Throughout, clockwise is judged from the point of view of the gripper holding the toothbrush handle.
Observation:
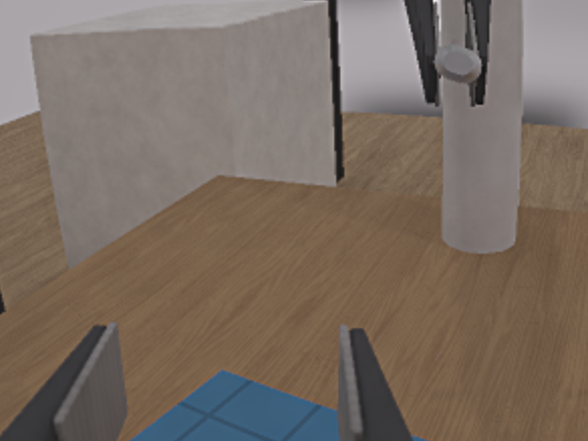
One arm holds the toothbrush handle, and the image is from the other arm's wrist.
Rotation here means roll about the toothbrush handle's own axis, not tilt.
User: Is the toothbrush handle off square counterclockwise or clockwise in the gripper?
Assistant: counterclockwise
